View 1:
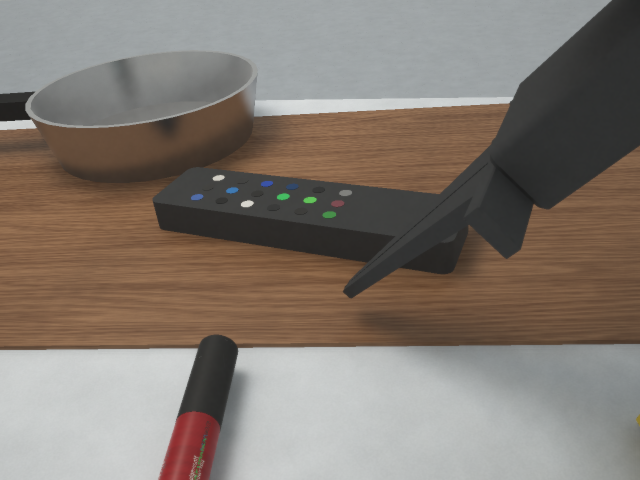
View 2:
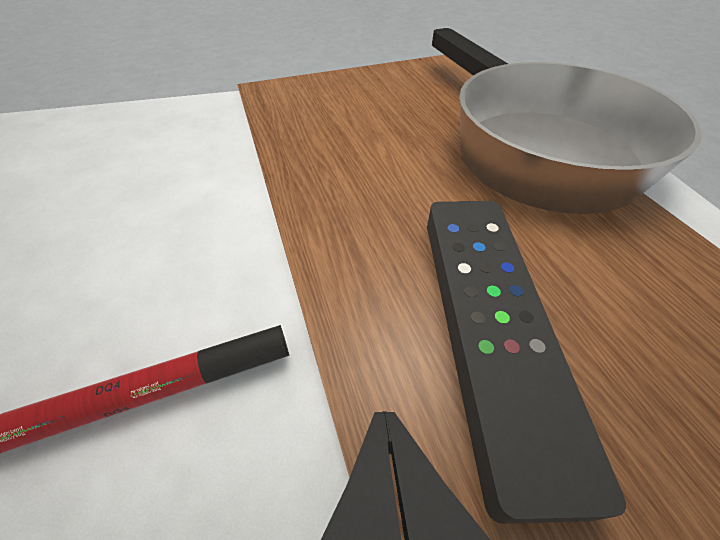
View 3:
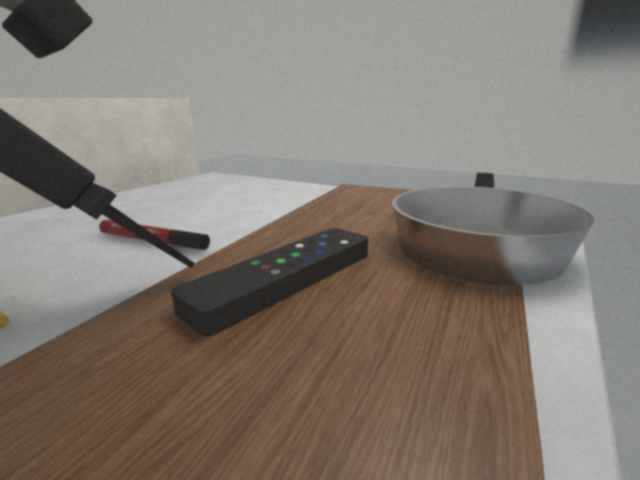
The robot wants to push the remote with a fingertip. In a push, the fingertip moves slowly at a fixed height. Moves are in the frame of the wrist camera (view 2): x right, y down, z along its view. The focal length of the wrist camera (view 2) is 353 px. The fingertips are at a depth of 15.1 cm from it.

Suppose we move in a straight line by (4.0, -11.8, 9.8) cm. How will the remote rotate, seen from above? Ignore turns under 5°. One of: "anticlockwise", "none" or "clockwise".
none

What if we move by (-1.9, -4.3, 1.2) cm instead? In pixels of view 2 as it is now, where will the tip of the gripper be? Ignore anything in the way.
(341, 313)

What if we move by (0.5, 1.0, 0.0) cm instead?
(396, 440)

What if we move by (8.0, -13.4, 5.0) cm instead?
(519, 145)
